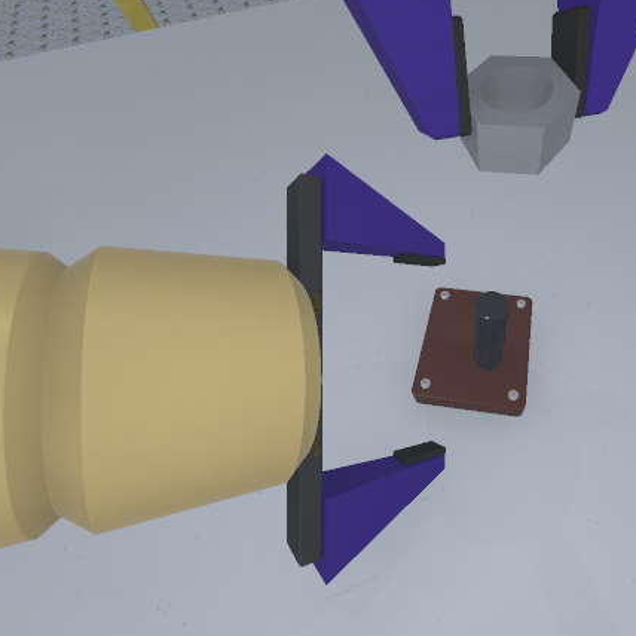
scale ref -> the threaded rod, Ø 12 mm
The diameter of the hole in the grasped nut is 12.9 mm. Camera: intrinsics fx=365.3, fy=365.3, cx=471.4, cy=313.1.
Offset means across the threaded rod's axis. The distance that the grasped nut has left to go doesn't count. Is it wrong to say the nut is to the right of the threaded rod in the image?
No
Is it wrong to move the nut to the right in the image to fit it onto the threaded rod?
Yes
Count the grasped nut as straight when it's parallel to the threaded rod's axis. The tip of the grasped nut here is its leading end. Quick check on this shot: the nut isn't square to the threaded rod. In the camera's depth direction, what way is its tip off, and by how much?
Away from the camera, 7°
